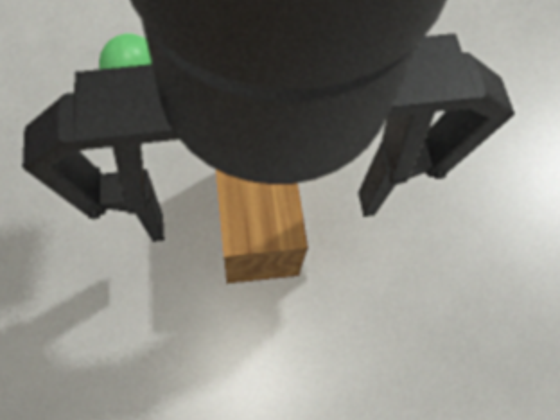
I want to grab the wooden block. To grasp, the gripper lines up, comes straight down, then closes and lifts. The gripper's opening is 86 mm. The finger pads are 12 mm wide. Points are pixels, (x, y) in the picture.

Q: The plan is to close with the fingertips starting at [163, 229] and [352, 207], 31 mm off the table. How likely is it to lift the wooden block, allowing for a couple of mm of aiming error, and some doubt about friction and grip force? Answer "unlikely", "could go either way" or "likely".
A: likely
